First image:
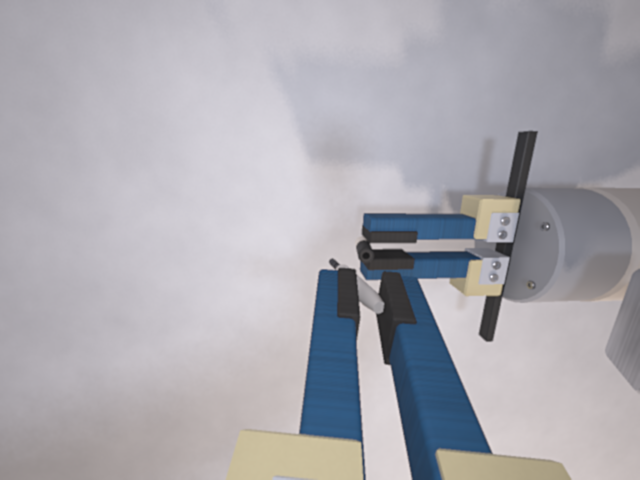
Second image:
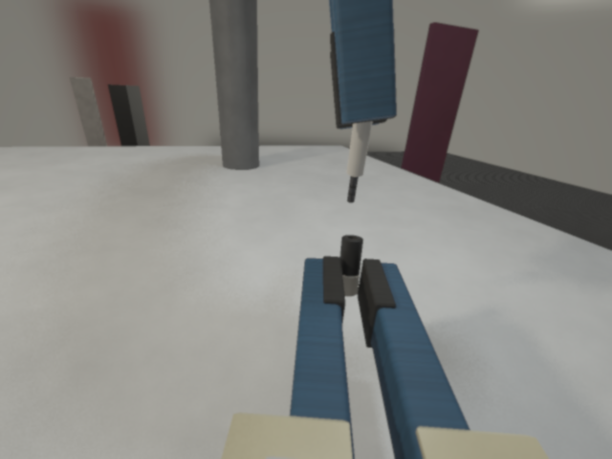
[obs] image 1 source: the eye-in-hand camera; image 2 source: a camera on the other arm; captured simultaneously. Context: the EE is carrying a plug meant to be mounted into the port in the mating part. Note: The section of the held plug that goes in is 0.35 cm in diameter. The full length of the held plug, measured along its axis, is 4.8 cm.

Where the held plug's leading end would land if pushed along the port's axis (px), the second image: (348, 225)
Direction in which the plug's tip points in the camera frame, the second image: [-0.04, 0.80, 0.60]
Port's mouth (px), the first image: (366, 255)
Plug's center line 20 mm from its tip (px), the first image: (347, 276)
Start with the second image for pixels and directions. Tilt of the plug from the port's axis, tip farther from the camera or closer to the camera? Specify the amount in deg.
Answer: 20.4° farther
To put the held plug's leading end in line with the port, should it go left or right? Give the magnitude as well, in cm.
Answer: 0.23 cm right
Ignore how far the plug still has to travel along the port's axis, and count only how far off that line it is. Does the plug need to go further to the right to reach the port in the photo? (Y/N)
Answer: Y
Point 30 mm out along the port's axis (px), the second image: (360, 159)
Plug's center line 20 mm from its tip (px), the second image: (357, 159)
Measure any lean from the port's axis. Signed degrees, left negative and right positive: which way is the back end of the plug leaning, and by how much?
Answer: +3.0°
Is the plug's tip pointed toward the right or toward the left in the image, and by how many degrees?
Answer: Toward the left, 3.0°
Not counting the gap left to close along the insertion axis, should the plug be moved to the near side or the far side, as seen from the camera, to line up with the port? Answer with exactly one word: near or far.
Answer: near
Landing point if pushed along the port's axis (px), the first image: (331, 254)
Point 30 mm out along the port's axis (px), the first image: (373, 278)
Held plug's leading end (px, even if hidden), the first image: (331, 261)
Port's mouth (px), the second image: (352, 237)
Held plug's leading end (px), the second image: (350, 201)
